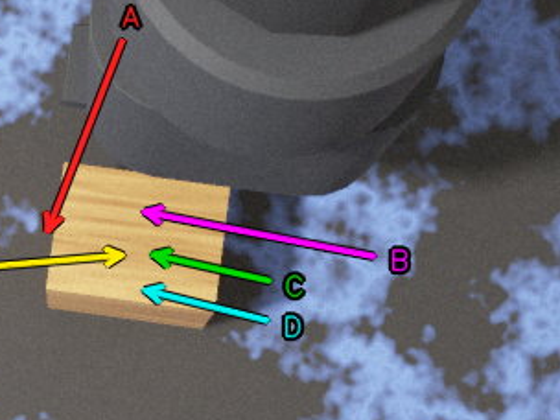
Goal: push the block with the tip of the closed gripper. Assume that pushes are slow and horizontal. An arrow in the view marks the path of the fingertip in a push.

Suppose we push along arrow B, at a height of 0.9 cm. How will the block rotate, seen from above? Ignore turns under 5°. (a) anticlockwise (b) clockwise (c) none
a
